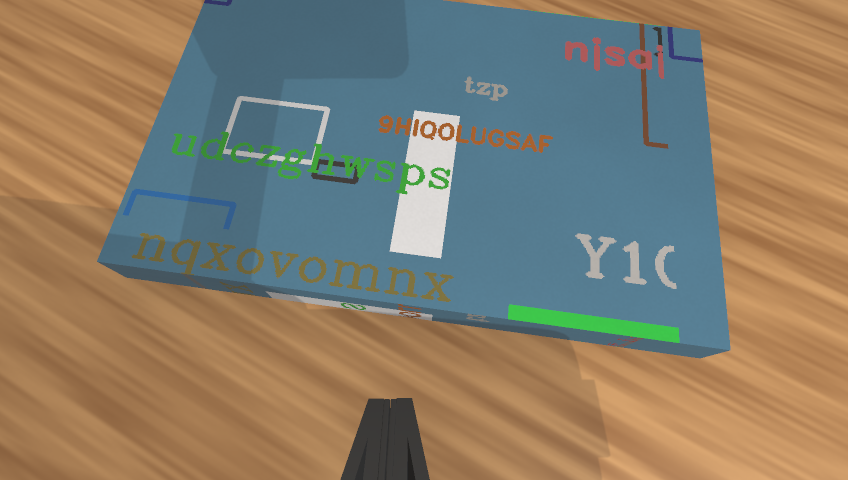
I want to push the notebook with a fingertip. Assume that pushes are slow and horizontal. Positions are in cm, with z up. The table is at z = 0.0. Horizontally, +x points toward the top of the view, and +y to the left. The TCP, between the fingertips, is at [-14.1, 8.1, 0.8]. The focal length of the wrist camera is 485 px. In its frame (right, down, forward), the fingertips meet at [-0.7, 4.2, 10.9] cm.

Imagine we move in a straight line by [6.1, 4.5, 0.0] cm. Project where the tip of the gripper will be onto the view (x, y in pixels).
[229, 184]

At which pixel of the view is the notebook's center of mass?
[432, 145]

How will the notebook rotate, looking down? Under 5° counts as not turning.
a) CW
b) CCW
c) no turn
a

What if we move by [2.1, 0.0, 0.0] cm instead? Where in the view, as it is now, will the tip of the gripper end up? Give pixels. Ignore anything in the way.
[393, 333]

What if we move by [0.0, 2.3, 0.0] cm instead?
[286, 427]
